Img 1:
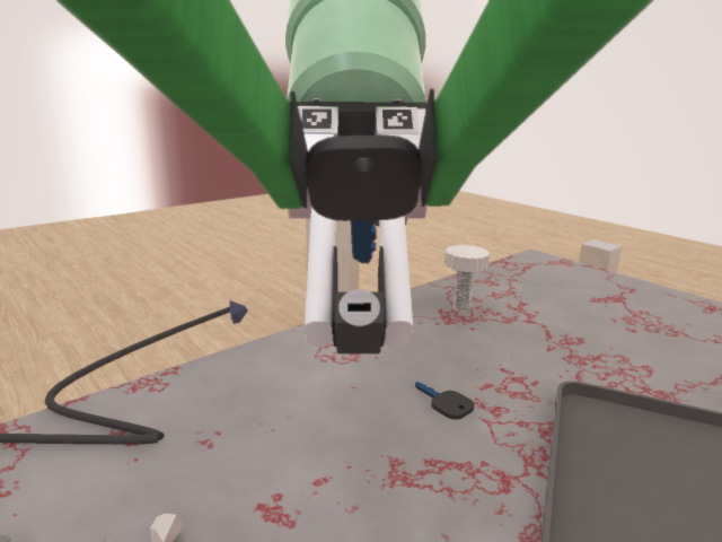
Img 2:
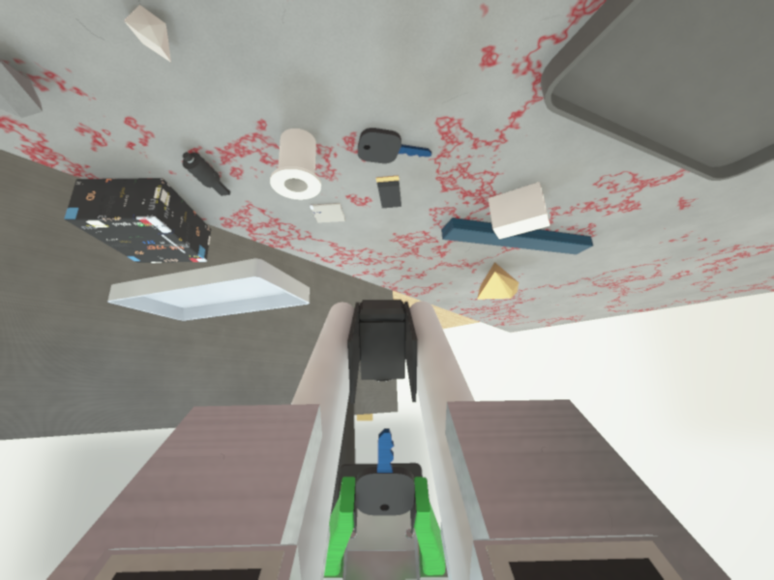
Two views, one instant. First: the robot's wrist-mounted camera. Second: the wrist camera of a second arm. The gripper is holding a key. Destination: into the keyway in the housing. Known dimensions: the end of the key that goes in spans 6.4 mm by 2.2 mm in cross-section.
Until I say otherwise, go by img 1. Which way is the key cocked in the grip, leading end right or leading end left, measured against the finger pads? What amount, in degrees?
0.0°
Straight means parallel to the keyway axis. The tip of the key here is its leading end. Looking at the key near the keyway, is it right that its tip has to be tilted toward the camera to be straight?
Yes
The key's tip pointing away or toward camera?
away
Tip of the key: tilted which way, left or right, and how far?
1.8° to the right
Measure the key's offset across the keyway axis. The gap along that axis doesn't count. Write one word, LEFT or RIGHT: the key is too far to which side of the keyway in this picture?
RIGHT
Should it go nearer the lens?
Yes
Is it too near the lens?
No
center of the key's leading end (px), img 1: x=365, y=259
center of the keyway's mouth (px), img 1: x=359, y=307
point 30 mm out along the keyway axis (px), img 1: x=361, y=251
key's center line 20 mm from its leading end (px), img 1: x=364, y=214
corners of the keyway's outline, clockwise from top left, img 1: x=347, y=303, x=371, y=302, x=371, y=311, x=347, y=311
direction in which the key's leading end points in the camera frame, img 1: [0.01, 0.50, 0.87]
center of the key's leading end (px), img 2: x=386, y=430
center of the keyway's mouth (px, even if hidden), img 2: x=382, y=370
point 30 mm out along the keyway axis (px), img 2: x=383, y=439
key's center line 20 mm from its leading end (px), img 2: x=385, y=470
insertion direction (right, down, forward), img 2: [-0.01, -0.94, -0.33]
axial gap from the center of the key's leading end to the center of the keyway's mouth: 25.1 mm
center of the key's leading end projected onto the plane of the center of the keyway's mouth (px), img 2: x=386, y=371
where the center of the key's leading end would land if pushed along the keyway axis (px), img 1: x=363, y=304
